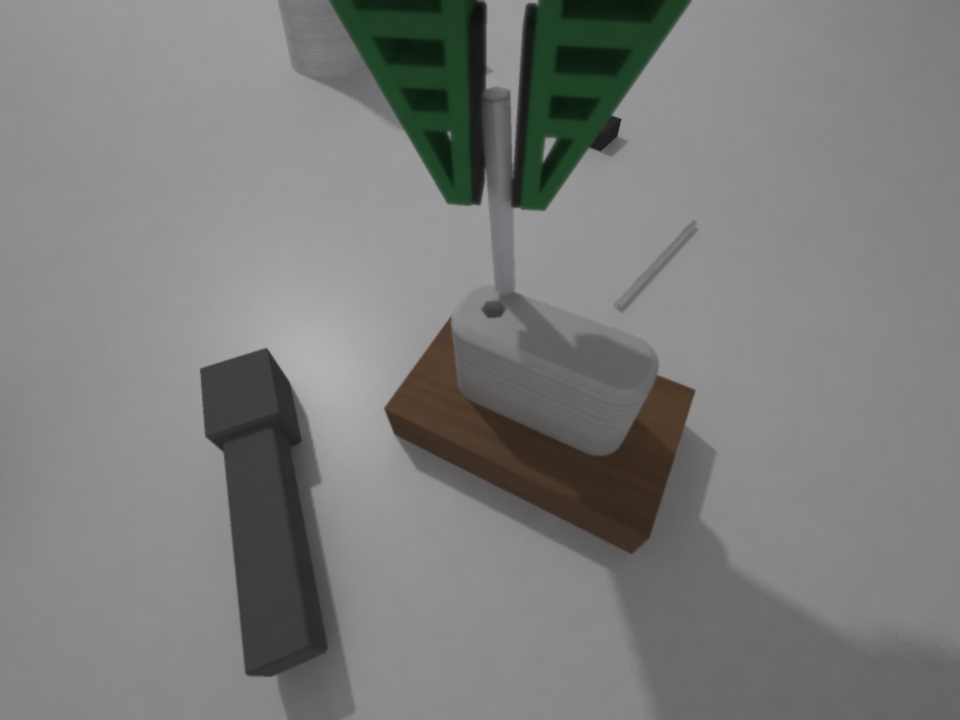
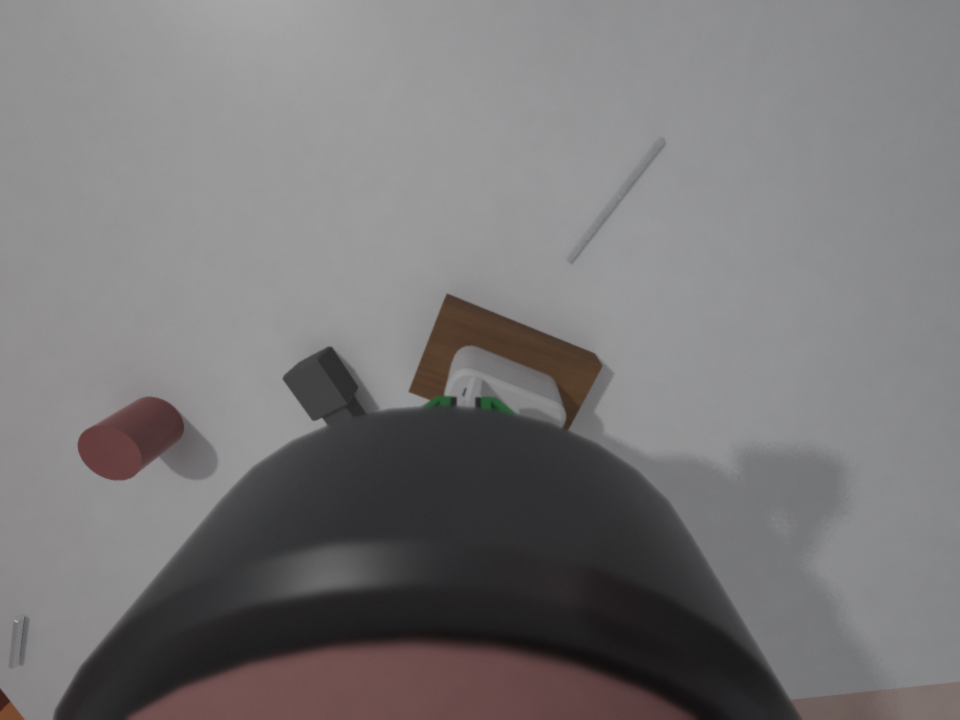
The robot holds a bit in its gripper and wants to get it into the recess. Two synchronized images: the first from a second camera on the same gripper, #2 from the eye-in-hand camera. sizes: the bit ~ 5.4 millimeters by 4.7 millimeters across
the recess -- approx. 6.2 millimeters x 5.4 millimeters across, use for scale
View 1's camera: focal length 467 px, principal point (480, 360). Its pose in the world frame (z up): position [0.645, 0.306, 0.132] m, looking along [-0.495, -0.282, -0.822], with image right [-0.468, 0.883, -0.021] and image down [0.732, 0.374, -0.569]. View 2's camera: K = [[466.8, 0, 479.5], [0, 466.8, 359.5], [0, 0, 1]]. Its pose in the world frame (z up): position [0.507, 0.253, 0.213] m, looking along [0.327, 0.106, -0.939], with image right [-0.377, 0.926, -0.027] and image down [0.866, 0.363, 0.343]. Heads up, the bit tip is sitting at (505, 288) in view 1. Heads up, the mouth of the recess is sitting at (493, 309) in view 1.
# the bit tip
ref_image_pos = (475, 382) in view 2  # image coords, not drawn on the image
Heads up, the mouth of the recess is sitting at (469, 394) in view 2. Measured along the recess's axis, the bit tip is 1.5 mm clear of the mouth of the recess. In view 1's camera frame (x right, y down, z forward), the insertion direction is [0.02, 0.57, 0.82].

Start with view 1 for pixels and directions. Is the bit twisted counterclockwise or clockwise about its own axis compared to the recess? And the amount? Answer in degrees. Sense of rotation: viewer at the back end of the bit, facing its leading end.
22 degrees counterclockwise
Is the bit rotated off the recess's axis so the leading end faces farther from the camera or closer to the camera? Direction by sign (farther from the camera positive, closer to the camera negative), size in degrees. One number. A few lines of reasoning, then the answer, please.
Leading end at (505, 288)
30 mm back along its center line: (499, 177)
If it were straight, that would be at (509, 178)
The difference has a component of 1.0 px farther from the camera
At about 3.14 px/mm, that's 1.0 / 3.14 = 0.3 mm
Its back end leans asin(0.3 / 30) = 1° that way, so its leading end points closer to the camera
Answer: -1
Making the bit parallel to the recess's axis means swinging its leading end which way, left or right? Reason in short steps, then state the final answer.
Leading end at (505, 288)
30 mm back along its center line: (499, 177)
If it were straight, that would be at (509, 178)
The difference has a component of 9.4 px left
At about 5.24 px/mm, that's 9.4 / 5.24 = 1.8 mm
Its back end leans asin(1.8 / 30) = 3° that way, so its leading end points right
Answer: left
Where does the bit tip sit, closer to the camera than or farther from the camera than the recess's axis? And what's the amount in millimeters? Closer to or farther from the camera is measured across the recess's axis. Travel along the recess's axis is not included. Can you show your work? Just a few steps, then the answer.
View 1: leading end at (505, 288), recess at (493, 309)
View 2: leading end at (475, 382), recess at (469, 394)
Let g be the gap along the axis, d the offset away from view 1's camera, and s the offset to the right in view 1
s ≈ 2.7 mm
In view 1 it looks 5.1 mm out along the axis: 0.65 g + 0.76 d - 0.01 s = 5.1
In view 2 it looks -4.7 mm out along the axis: 0.41 g - 0.9 d - 0.16 s = -4.7
Solving: g = 1.5 mm, d = 5.4 mm
Answer: 5.4 mm farther
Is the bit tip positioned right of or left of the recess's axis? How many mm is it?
2.7 mm right
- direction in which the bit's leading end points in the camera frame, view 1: [0.08, 0.58, 0.81]
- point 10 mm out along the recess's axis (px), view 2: (468, 405)
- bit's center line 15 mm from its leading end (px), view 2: (471, 398)
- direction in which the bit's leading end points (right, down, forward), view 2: [0.09, -0.34, 0.94]
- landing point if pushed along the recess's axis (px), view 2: (475, 380)
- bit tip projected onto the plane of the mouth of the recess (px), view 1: (505, 292)
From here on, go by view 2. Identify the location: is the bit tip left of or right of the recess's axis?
right
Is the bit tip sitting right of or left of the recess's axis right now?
right
